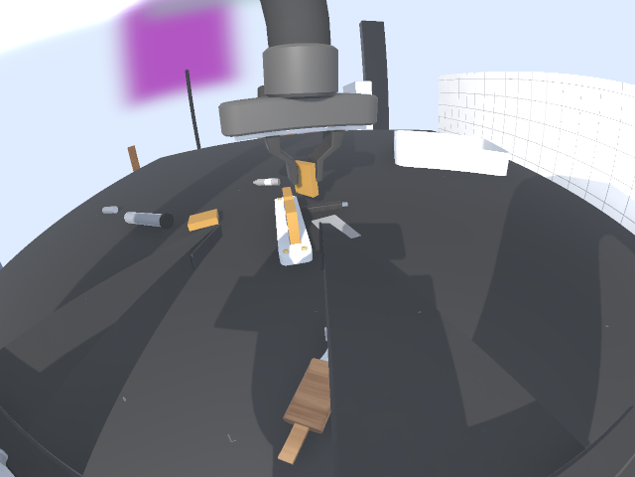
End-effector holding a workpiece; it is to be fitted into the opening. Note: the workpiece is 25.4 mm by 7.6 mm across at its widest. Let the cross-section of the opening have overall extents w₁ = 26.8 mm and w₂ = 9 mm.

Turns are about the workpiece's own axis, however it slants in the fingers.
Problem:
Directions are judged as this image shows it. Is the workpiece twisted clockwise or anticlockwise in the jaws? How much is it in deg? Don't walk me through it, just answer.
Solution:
29 degrees anticlockwise
